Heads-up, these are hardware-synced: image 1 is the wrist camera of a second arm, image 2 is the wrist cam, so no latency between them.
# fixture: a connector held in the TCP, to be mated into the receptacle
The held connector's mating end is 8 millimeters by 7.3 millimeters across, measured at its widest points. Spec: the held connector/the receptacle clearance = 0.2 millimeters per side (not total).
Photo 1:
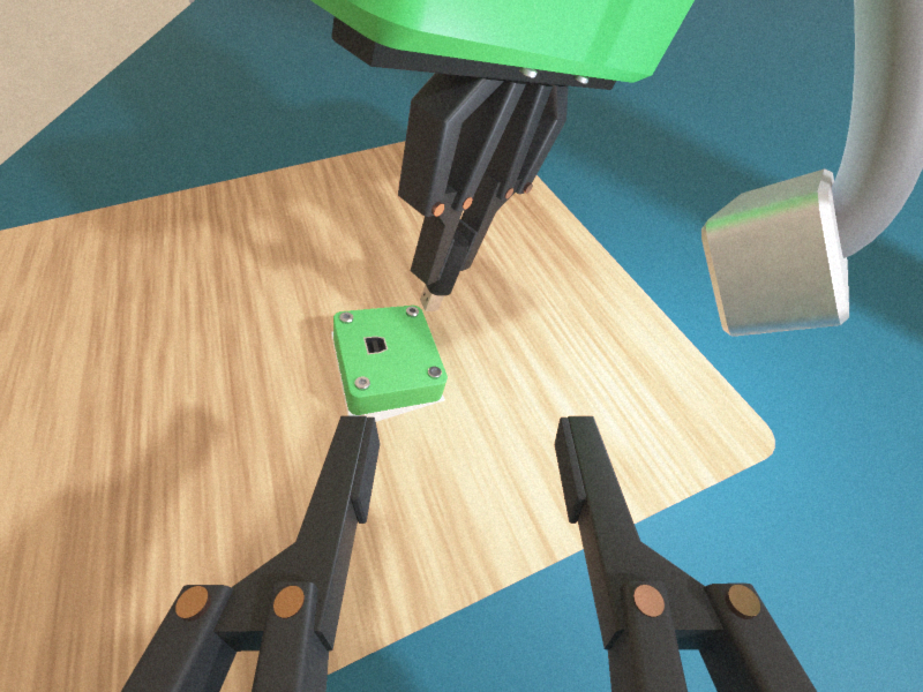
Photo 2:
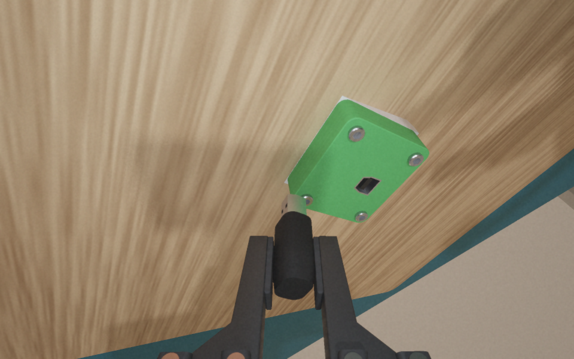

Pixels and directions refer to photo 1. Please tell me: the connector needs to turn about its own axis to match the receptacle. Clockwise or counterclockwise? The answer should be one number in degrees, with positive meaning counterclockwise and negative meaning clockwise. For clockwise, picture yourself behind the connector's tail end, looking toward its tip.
-2
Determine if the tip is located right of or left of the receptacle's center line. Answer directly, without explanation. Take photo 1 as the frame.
right
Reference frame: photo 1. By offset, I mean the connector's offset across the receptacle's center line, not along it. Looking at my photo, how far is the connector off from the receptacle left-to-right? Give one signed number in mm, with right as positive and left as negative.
+20.3 mm
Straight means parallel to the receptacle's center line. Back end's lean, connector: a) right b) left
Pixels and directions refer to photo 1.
a
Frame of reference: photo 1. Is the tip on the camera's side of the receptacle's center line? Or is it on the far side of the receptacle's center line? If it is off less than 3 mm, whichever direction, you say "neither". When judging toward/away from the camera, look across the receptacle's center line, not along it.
far side
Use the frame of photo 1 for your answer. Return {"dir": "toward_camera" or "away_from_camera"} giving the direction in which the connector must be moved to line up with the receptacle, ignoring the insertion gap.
{"dir": "toward_camera"}
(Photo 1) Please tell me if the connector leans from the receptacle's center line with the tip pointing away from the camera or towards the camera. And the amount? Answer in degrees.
4° towards
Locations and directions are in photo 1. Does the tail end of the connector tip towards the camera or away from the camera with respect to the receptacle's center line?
away
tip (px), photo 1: (429, 305)
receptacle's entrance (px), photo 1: (375, 344)
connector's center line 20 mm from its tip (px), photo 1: (442, 272)
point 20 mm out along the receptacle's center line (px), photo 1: (379, 312)
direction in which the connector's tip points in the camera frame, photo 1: [-0.34, 0.68, 0.65]
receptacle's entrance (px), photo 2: (366, 185)
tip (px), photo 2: (292, 201)
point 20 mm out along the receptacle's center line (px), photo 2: (383, 221)
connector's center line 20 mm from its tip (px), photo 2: (293, 241)
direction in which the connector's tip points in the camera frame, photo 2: [0.00, -0.65, 0.76]
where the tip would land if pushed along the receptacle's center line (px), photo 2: (291, 192)
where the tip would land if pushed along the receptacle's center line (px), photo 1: (427, 313)
